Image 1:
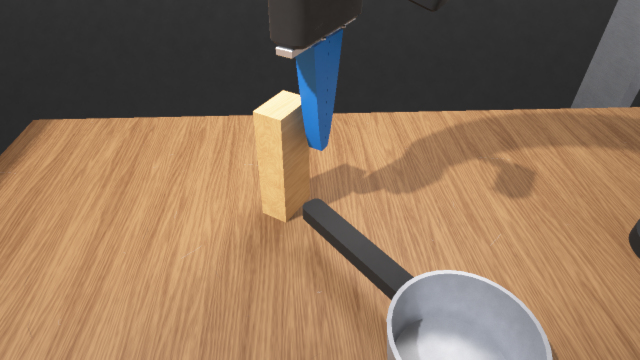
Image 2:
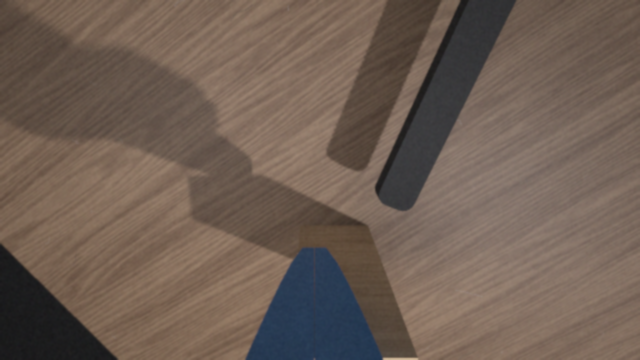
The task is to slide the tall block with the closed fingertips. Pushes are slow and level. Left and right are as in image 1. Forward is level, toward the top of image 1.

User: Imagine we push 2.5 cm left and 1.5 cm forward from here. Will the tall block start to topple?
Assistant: Yes.
